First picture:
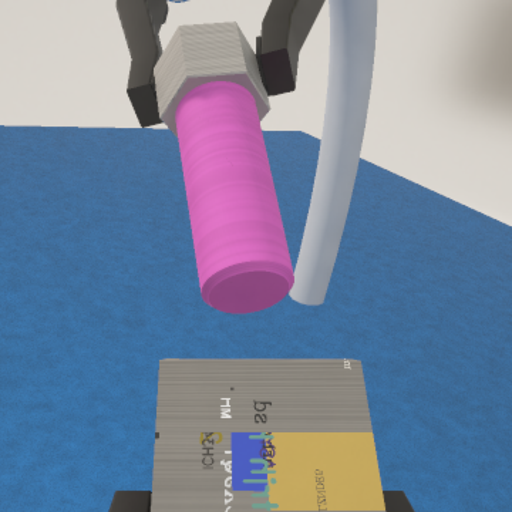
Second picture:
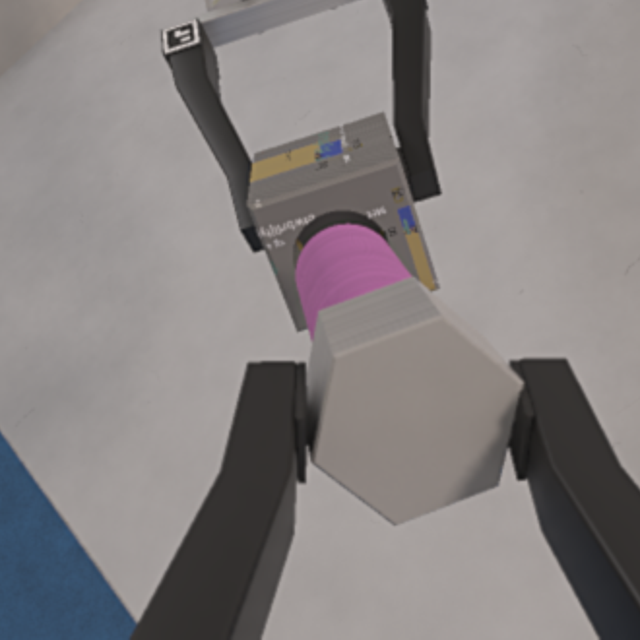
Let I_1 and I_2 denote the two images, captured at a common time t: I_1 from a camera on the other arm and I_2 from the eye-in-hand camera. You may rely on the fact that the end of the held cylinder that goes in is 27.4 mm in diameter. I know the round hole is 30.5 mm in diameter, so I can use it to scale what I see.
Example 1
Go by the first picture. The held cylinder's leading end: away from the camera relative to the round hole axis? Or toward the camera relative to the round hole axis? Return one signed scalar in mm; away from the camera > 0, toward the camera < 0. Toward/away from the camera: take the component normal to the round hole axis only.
-10.5

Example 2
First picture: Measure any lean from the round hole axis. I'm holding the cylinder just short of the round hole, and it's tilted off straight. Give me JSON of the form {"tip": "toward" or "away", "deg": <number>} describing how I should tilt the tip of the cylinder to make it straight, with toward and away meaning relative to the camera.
{"tip": "toward", "deg": 10.5}

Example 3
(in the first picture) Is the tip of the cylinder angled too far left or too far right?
Too far right

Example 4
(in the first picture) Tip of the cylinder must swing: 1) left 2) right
1
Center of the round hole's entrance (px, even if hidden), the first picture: (260, 407)
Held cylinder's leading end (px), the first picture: (249, 293)
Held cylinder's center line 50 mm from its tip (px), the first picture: (224, 160)
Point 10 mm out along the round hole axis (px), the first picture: (259, 376)
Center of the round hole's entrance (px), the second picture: (341, 255)
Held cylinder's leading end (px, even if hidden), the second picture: (345, 272)
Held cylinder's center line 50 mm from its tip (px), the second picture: (375, 334)
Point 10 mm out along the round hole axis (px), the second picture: (343, 270)
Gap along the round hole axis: 32.0 mm
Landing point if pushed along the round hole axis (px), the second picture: (339, 224)
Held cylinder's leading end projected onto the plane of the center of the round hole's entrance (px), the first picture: (253, 387)

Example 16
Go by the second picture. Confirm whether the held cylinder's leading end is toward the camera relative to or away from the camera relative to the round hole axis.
Toward

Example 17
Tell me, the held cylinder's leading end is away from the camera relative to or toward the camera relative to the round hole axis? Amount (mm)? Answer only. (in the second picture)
Toward, 10.6 mm
